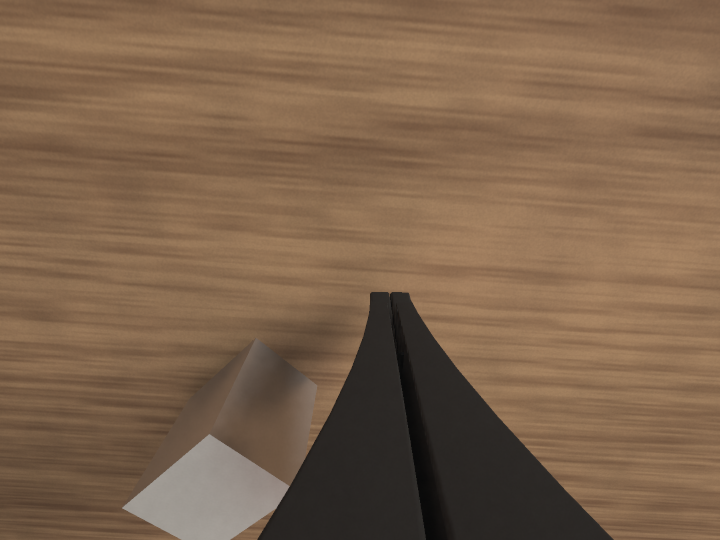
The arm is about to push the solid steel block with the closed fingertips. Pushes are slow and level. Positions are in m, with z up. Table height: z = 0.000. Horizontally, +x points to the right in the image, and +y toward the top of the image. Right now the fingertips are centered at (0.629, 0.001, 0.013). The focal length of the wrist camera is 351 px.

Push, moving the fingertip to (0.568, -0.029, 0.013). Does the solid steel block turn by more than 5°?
Yes.
